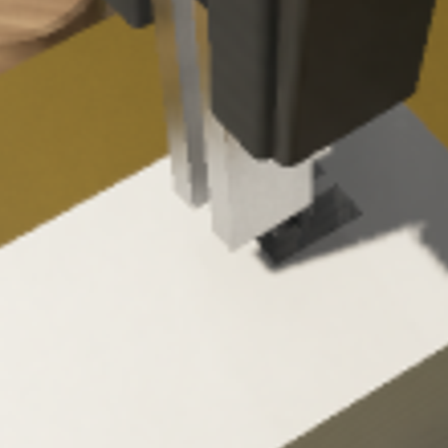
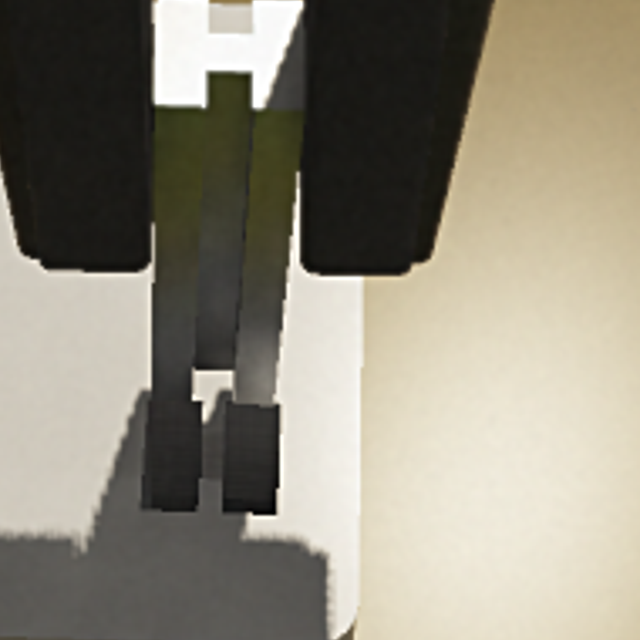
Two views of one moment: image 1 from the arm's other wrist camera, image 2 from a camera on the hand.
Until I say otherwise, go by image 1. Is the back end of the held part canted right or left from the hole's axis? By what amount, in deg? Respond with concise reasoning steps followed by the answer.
Tip at (242, 197)
10 mm back along its center line: (238, 121)
If it were straight, that would be at (242, 123)
The difference has a component of 4.2 px left
At about 10.72 px/mm, that's 4.2 / 10.72 = 0.4 mm
Its back end leans asin(0.4 / 10) = 2° that way, so its tip points right
Final answer: left, 2 deg

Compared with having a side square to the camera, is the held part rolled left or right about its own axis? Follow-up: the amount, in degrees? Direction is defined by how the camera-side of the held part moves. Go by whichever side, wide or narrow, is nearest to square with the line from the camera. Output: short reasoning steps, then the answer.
Across its tip, its midline runs from (202, 221) to (281, 172)
Square to the camera, that would run from (193, 199) to (291, 194)
So it's rolled about 34° right
Final answer: right, 34 deg

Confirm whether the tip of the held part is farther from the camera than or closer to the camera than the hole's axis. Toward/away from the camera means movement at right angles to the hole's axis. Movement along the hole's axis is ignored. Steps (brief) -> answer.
Image 1: tip at (242, 197), hole at (288, 203)
Image 2: tip at (213, 354), hole at (211, 456)
Let g be the gap along the axis, d the offset away from image 1's camera, and s the offset to the right in image 1
s ≈ -4.7 mm
In image 1 it looks 0.4 mm out along the axis: 0.64 g + 0.77 d + 0.02 s = 0.4
In image 2 it looks 7.8 mm out along the axis: 0.62 g - 0.49 d - 0.61 s = 7.8
Solving: g = 5.1 mm, d = -3.6 mm
Final answer: closer

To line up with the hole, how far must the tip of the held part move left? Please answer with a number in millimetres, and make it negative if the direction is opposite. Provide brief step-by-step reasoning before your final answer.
Tip at (242, 197), hole at (288, 203)
Gap along the axis ≈ 5.1 mm
Pushed straight in, it lands at (242, 230)
Its miss has a component of 45.6 px left
Scale that way ≈ 9.63 px/mm
Offset = 45.6 / 9.63 = 4.7 mm
Final answer: -4.7

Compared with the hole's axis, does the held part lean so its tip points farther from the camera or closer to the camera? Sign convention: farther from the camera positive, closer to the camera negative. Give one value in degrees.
-1

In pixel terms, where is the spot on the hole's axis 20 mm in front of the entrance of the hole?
(295, 53)

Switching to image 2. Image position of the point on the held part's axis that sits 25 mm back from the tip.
(228, 88)

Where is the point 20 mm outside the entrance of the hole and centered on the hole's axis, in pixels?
(211, 274)

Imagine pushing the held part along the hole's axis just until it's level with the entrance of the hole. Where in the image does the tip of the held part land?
(213, 397)

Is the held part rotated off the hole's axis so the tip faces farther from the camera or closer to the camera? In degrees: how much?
closer, 1 deg
